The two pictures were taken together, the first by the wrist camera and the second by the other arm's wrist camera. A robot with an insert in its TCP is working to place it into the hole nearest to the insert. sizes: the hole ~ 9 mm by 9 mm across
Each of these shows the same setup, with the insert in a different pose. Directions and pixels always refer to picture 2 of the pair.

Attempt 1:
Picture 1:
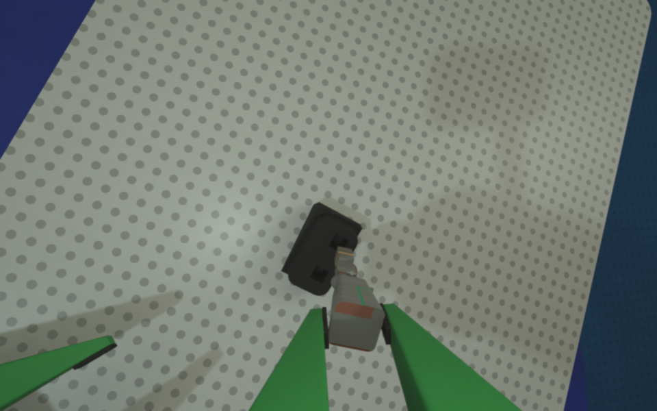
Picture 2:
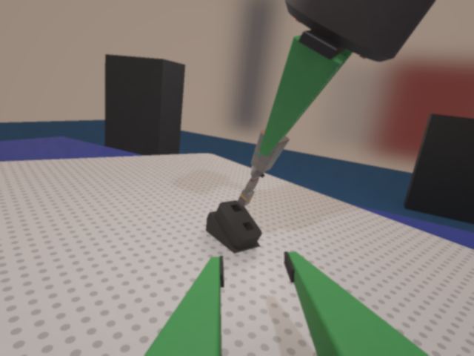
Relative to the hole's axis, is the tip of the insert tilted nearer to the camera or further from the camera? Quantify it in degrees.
2° further

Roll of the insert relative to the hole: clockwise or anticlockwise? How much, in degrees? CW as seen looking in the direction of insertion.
17° anticlockwise

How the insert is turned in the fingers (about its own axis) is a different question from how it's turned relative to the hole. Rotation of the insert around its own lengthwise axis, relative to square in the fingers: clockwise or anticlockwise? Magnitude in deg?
16° clockwise

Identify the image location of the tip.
x=242, y=203

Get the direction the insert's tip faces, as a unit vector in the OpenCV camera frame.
[-0.32, 0.74, 0.59]

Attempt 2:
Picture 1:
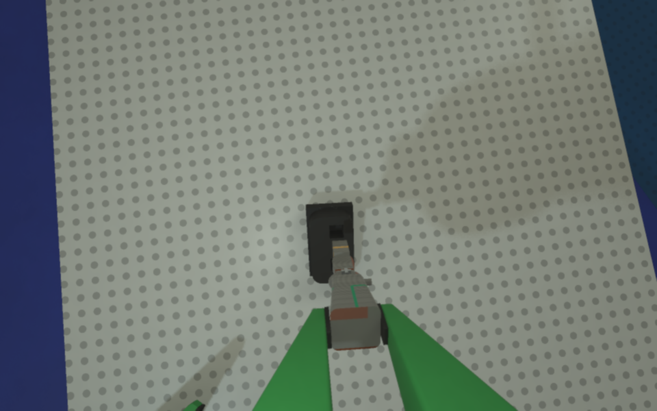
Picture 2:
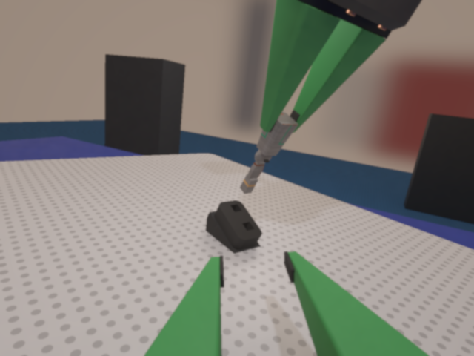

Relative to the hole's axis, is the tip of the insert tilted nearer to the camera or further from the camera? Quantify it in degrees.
0°

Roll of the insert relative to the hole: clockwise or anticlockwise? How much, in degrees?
0°

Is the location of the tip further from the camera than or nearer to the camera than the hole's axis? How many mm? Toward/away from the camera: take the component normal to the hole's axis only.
0.0 mm

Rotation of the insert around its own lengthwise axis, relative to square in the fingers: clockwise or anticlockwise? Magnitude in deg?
0°

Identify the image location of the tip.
x=245, y=190

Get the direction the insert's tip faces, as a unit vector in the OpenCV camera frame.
[-0.36, 0.74, 0.56]
